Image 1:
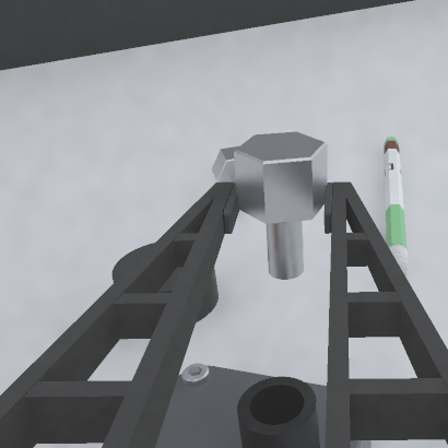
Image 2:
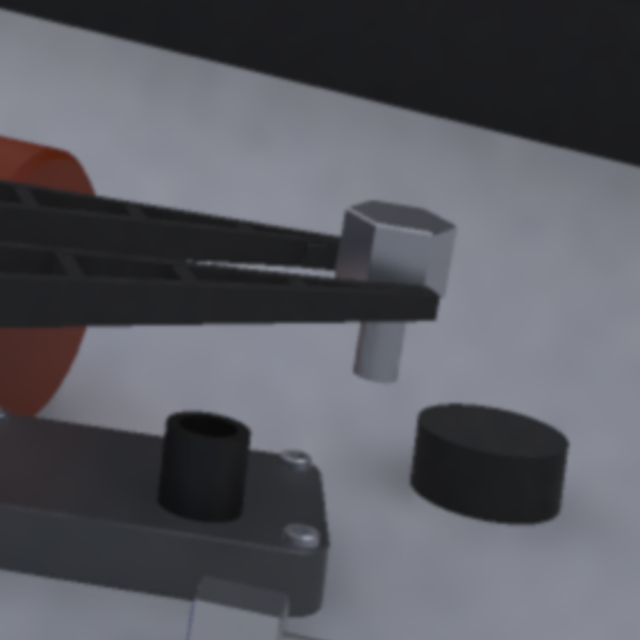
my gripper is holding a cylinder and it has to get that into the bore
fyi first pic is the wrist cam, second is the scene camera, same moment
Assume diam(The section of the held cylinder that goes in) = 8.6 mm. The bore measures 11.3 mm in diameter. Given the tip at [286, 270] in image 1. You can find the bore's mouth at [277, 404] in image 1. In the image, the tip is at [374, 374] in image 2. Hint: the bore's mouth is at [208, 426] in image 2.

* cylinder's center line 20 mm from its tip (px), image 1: [283, 195]
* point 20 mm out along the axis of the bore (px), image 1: [268, 325]
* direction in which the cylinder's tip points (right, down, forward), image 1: [-0.01, 0.92, 0.40]
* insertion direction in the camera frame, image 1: [0.03, 0.90, 0.43]
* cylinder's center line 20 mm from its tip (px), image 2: [391, 276]
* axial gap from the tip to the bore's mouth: 12.1 mm
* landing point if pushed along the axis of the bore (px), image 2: [367, 434]
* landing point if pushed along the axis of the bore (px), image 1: [289, 311]

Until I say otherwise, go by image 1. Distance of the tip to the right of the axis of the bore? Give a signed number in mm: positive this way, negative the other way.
4.9

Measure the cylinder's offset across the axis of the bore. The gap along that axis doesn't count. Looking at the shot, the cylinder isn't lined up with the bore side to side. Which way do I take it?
Left

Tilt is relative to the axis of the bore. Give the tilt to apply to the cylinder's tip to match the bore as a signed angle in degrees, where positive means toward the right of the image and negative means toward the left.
+2.4°

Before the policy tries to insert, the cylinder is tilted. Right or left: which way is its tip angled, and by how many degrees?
Left, 2.4 degrees

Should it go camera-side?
Yes.

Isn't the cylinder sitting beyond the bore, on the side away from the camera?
Yes

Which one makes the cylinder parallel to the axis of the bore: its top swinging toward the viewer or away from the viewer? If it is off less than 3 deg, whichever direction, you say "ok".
ok

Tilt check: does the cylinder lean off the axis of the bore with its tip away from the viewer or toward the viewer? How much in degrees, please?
1.4 deg toward

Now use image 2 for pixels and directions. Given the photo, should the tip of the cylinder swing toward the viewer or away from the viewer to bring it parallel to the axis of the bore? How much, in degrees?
1.4 deg toward

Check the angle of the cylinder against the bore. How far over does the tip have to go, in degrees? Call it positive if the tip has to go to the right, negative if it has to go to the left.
+2.4°
